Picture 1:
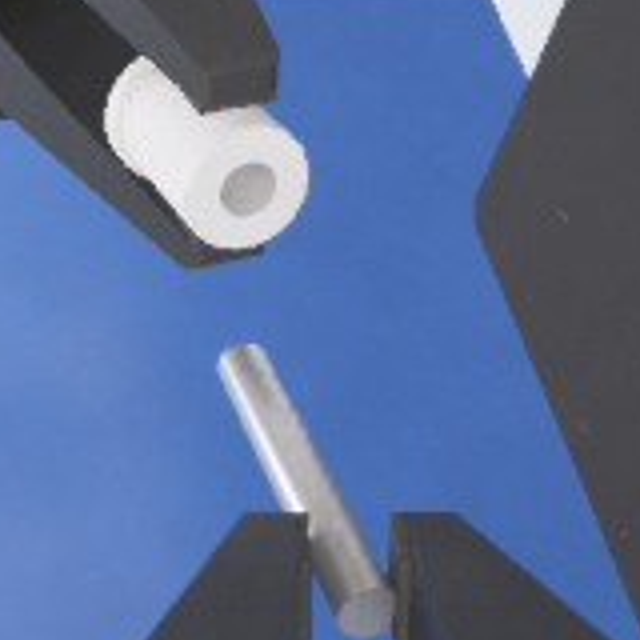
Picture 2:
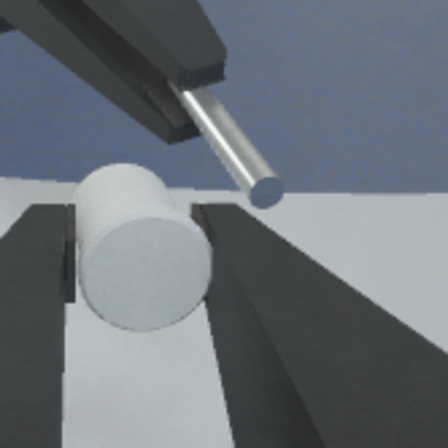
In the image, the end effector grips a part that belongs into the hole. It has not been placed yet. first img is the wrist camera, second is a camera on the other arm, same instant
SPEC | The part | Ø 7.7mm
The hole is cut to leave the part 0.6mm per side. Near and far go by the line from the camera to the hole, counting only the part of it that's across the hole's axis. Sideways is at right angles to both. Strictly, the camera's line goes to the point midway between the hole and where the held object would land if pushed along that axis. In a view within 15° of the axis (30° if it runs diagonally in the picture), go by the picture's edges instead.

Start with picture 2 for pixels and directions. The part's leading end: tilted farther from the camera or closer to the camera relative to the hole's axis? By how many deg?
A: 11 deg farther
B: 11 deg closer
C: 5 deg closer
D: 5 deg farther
A
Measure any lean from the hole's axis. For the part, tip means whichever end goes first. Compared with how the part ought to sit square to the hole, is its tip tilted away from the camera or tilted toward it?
Away from the camera
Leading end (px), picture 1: [242, 365]
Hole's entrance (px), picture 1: [248, 190]
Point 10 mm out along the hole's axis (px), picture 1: [278, 221]
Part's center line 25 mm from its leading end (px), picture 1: [287, 454]
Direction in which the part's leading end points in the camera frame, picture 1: [-0.27, -0.30, 0.92]
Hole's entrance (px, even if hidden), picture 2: [120, 210]
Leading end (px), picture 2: [266, 193]
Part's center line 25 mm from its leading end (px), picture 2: [227, 139]
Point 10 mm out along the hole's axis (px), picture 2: [113, 192]
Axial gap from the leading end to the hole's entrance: 1 mm
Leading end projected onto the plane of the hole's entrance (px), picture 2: [268, 194]
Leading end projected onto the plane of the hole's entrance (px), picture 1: [239, 361]
